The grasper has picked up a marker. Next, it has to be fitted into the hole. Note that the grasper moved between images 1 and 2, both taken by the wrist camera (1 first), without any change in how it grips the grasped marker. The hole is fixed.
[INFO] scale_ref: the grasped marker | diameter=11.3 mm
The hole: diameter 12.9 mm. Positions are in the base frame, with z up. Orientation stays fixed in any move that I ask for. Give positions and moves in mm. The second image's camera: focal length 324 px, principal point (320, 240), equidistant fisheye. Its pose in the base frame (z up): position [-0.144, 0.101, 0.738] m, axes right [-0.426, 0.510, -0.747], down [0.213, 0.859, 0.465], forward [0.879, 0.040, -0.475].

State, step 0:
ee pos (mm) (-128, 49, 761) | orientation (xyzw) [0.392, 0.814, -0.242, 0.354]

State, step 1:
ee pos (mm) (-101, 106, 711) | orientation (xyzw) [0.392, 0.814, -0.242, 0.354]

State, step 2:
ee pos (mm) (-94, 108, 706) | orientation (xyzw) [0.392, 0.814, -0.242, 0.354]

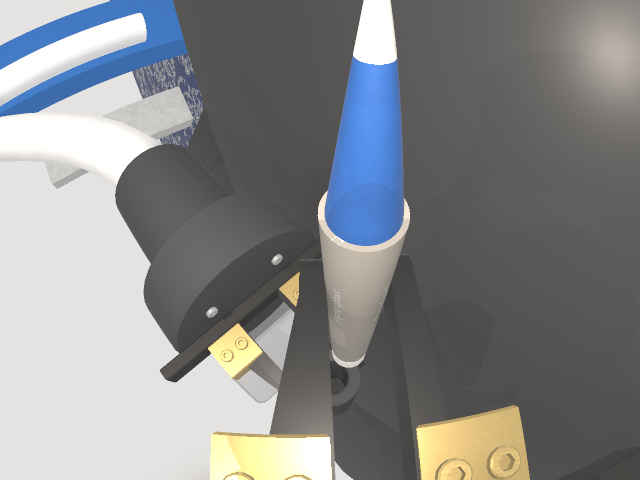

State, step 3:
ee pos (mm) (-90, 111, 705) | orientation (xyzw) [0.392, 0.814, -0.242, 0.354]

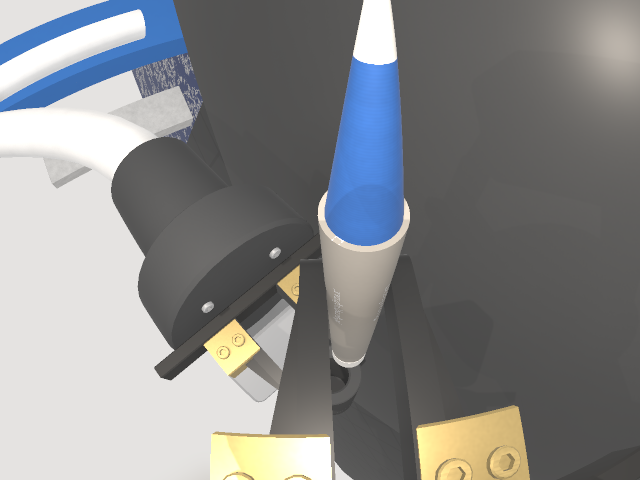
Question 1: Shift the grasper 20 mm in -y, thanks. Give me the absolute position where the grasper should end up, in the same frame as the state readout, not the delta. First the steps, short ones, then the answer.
Now at (-90, 111, 705)
Move by (0, -20, 0)
x: -90 + 0 = -90
y: 111 - 20 = 91
z: 705 + 0 = 705
Answer: (-90, 91, 705)
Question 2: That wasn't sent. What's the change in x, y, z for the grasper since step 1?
(11, 5, -6)
